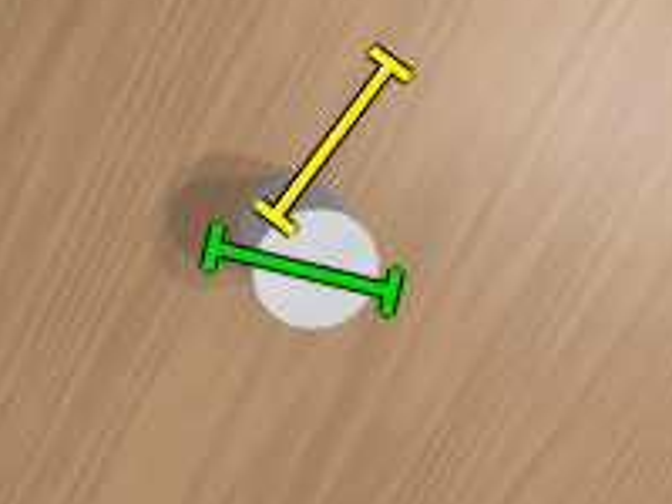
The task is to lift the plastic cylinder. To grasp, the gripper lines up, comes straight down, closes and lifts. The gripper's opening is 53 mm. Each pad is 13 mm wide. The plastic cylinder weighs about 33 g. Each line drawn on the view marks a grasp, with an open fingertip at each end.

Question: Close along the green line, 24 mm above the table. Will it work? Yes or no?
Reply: Yes
